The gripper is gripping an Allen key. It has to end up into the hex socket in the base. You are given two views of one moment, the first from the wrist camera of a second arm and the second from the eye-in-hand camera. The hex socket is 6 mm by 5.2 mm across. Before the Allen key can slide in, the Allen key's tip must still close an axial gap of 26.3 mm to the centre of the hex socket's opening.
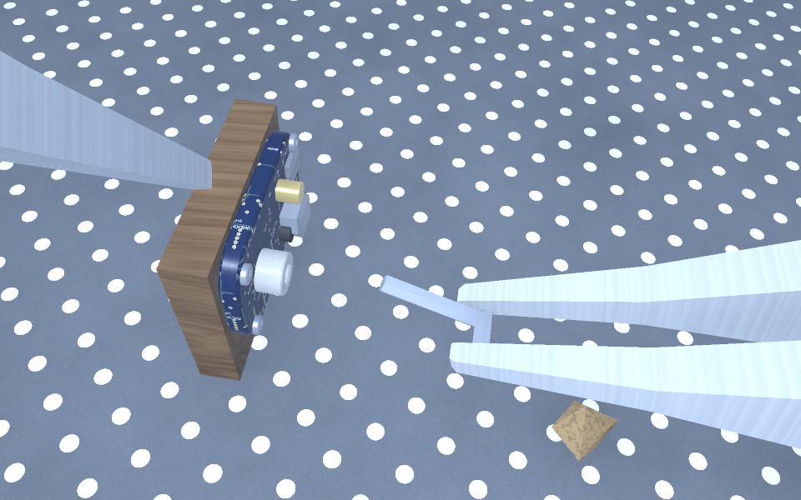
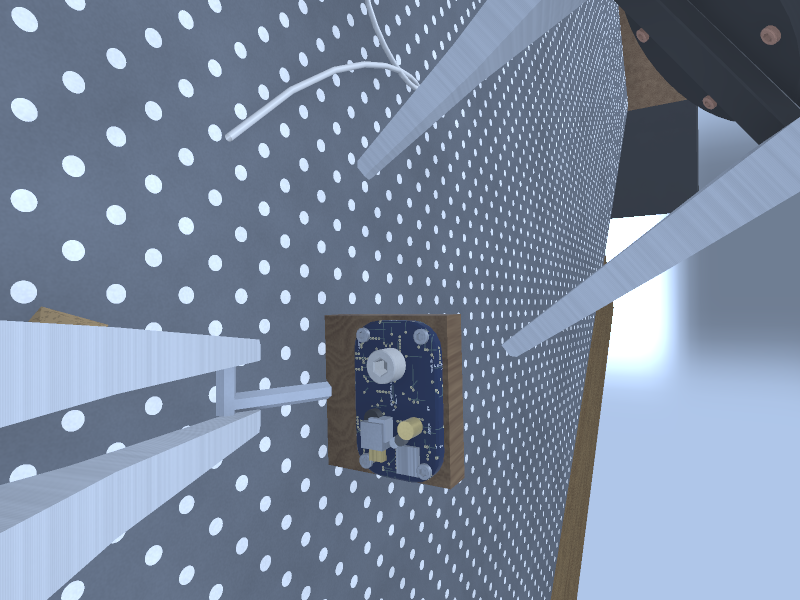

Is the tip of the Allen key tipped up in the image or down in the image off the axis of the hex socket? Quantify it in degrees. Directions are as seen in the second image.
7° down

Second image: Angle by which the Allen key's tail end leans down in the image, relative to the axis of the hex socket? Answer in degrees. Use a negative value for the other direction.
-7

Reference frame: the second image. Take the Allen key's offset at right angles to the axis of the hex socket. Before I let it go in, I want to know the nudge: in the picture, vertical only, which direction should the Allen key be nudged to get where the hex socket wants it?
Up

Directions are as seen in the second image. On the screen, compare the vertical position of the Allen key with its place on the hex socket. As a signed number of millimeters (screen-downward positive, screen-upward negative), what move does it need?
-2.9 mm

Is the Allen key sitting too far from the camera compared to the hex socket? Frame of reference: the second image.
Yes

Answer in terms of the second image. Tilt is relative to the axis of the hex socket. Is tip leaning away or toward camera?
toward

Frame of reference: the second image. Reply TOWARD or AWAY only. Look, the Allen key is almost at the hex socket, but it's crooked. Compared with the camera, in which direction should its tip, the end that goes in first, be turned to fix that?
AWAY
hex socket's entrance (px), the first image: x=287, y=274
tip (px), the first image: x=382, y=282
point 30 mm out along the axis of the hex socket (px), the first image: x=394, y=291
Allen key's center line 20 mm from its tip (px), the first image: x=445, y=307
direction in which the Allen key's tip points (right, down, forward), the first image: [-0.91, -0.36, -0.21]
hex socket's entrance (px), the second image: x=380, y=367
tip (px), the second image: x=328, y=390
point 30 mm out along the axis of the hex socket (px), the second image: x=326, y=380
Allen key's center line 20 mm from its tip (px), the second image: x=268, y=398
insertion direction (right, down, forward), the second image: [0.51, -0.02, 0.86]
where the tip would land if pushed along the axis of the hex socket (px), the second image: x=374, y=377
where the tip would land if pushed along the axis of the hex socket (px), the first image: x=291, y=268

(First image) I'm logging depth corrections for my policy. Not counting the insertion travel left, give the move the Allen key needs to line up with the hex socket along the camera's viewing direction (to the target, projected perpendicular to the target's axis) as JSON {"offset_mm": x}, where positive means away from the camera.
{"offset_mm": -4.1}
